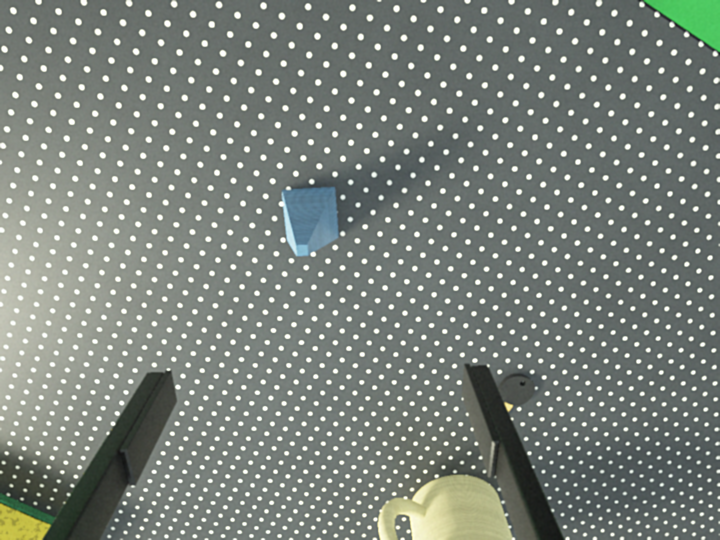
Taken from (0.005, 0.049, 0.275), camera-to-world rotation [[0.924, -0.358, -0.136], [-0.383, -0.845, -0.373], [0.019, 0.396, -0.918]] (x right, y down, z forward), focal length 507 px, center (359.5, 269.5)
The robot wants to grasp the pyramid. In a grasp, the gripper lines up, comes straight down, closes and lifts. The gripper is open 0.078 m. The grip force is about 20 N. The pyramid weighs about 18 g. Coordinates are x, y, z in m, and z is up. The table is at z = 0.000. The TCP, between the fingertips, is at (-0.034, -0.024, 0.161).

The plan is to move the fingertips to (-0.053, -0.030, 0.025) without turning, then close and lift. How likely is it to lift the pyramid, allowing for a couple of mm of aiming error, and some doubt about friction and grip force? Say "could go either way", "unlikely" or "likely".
could go either way

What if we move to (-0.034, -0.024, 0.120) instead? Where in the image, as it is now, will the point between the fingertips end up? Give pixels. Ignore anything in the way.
(325, 311)

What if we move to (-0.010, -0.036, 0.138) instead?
(408, 343)

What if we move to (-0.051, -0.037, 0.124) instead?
(296, 365)

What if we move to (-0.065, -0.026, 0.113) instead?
(253, 336)
